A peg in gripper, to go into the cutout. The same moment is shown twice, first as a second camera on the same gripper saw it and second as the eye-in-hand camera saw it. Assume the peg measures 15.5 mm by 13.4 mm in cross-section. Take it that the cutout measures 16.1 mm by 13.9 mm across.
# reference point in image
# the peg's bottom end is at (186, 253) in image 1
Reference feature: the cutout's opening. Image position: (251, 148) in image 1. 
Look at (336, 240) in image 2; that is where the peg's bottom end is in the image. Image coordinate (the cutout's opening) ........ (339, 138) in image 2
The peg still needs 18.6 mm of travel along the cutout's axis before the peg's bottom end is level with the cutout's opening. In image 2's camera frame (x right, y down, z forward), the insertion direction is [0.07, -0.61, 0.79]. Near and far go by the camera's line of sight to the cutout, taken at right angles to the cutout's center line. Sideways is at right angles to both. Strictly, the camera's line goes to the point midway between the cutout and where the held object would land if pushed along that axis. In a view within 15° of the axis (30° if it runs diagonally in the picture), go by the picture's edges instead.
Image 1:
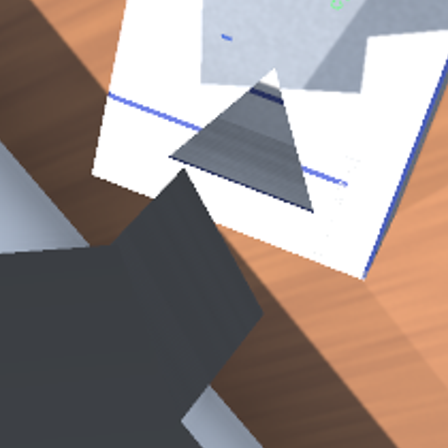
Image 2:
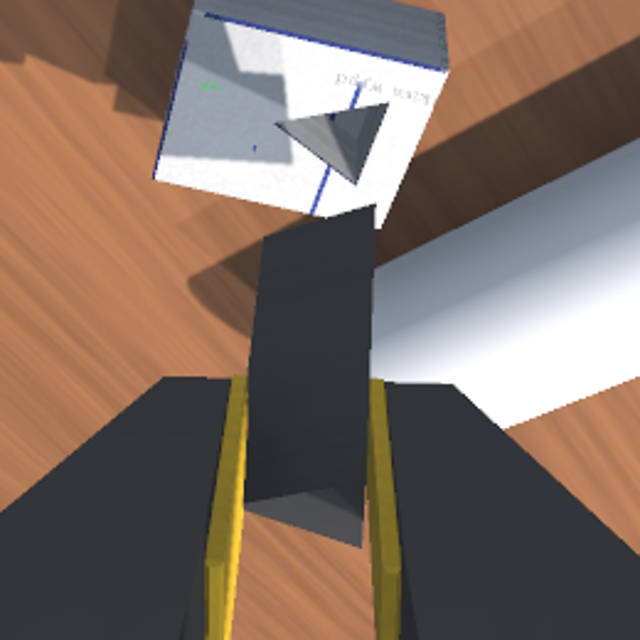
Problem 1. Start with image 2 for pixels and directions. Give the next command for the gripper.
Tilt the peg's tail end 7° to the near side, pivoting on its tip. Turn it 15° clockwise, as seen from its tail end. Then slide it straight in.
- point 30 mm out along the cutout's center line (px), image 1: (141, 326)
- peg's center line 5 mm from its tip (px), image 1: (160, 281)
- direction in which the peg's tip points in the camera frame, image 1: [0.51, -0.60, 0.62]
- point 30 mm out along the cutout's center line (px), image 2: (334, 314)
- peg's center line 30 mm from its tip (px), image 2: (321, 477)
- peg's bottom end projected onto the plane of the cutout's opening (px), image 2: (340, 138)
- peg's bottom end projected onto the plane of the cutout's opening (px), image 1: (250, 148)
